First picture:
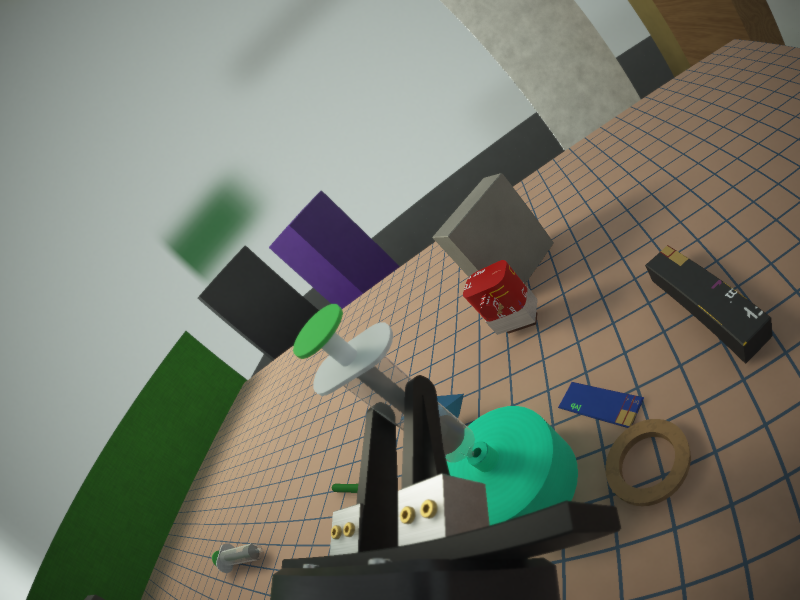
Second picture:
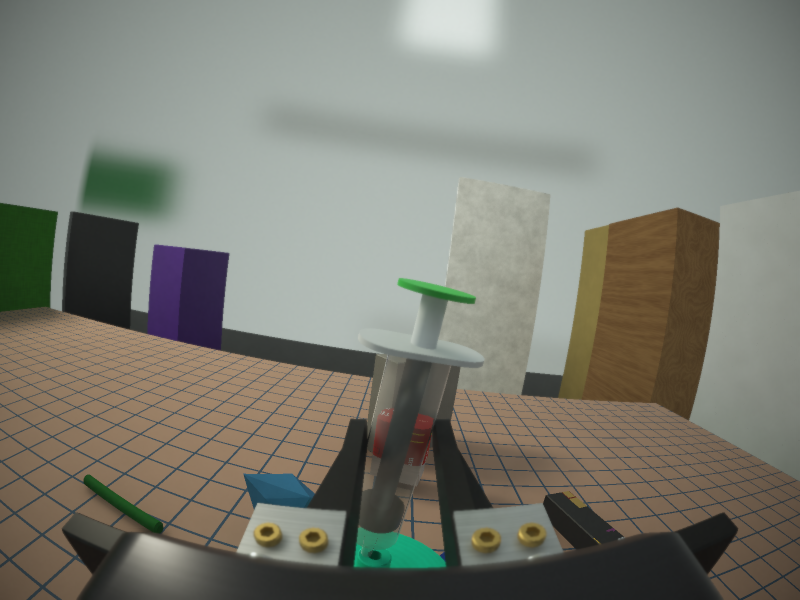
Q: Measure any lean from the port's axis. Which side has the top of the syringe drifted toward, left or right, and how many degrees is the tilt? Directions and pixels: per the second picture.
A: Right, 5°

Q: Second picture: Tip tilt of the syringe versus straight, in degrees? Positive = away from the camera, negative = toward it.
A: +4°

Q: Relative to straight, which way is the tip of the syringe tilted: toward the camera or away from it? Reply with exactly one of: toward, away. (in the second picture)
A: away

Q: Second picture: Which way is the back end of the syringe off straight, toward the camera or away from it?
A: Toward the camera, by 4°.

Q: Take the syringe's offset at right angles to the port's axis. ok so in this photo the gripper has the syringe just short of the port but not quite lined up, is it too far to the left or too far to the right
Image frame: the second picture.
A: too far to the left
